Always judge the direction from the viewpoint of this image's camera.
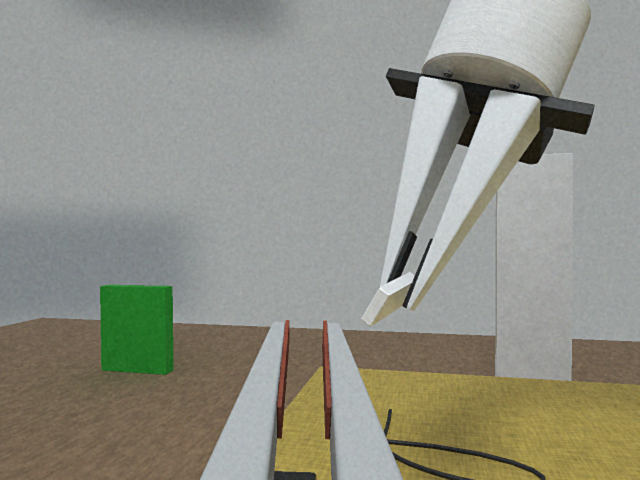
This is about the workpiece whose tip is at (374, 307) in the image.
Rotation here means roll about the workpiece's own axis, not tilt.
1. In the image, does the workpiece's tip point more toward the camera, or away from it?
Toward
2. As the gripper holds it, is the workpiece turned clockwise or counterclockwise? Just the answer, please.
Clockwise
